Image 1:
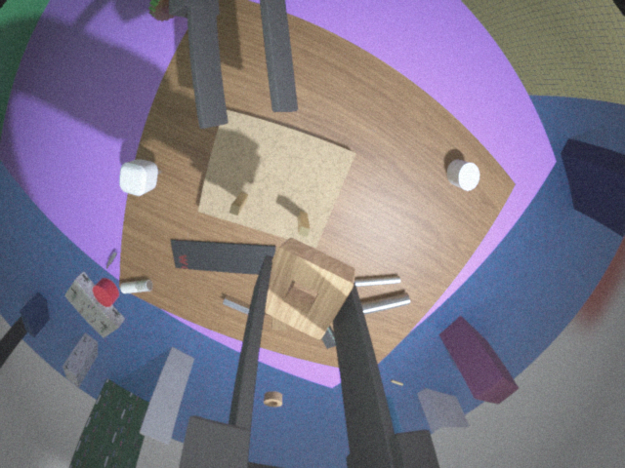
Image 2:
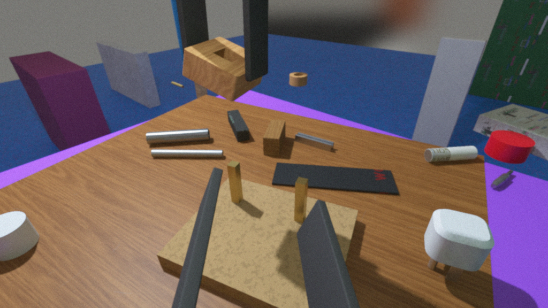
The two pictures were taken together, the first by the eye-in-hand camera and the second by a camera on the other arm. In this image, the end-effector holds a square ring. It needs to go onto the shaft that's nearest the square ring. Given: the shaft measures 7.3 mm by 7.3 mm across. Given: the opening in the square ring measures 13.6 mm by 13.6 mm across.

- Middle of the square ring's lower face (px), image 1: (309, 282)
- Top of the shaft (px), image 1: (304, 231)
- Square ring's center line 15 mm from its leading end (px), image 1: (301, 295)
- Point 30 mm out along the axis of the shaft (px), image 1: (305, 249)
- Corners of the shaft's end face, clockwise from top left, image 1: (301, 226), (310, 229), (306, 237), (298, 234)
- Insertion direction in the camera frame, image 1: [-0.06, -0.44, 0.90]
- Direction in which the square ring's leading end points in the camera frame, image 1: [0.25, -0.29, 0.92]
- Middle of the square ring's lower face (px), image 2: (223, 79)
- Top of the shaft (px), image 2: (233, 163)
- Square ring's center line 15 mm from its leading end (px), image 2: (227, 57)
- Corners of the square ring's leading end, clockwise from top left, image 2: (181, 74), (216, 59), (261, 82), (232, 102)
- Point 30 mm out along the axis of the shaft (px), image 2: (229, 129)
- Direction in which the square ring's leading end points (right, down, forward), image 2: [-0.27, 0.72, 0.64]
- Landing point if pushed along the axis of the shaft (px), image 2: (233, 163)
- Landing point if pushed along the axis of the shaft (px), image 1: (304, 231)
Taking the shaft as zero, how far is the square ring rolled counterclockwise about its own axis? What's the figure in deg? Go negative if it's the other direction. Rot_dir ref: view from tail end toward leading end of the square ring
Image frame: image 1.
-2
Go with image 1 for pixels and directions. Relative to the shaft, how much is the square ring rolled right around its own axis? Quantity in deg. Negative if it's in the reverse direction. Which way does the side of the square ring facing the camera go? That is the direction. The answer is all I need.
2
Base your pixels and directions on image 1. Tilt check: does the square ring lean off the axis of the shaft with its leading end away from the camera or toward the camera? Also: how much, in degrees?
Away, 10°
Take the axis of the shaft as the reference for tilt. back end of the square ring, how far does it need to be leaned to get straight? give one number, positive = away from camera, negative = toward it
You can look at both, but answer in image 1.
+10°
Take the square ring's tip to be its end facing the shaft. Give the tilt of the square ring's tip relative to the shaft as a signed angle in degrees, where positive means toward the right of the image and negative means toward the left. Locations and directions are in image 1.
+17°
